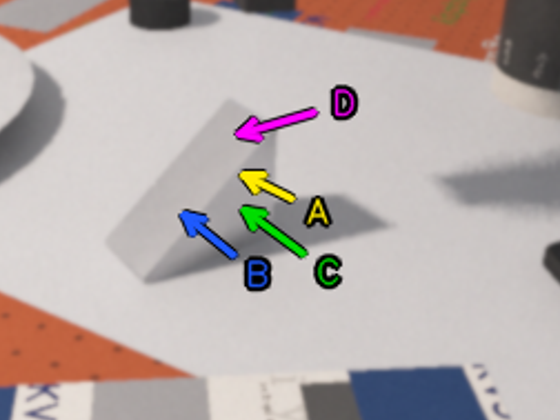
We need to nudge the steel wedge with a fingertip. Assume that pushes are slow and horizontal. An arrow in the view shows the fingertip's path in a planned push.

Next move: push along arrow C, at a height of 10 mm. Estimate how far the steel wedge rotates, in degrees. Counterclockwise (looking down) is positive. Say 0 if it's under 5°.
37

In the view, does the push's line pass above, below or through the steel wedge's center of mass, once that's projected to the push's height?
Above it

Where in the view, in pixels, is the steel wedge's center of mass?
[208, 198]

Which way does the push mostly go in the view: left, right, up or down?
left

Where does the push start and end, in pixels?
From [303, 253] to [244, 210]
